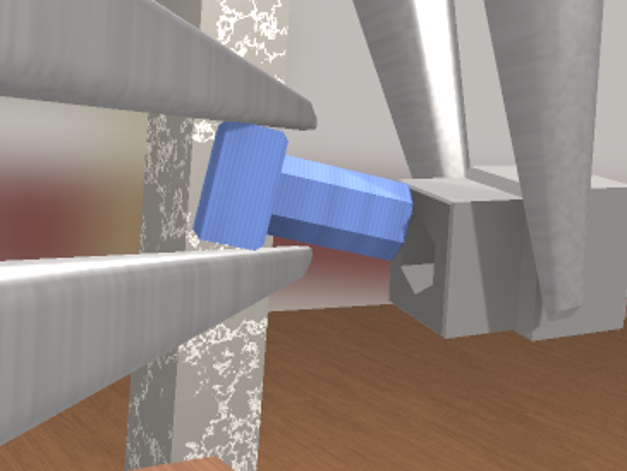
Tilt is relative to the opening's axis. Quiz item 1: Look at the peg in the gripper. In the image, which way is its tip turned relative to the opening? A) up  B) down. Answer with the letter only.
B

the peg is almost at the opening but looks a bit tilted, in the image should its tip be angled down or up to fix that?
its tip should be angled up.

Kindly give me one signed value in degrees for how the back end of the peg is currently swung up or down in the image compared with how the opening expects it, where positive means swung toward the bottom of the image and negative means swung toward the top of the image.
-16°

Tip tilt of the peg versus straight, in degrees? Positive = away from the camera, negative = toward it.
-13°

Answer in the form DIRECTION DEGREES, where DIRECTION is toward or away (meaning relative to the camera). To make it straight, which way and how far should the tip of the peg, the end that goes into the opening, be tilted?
away 13

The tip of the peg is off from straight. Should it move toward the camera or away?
away

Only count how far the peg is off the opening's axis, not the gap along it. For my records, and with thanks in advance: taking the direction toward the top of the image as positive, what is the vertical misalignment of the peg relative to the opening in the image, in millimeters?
+4.9 mm

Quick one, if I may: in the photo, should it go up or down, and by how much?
Down, 4.9 mm
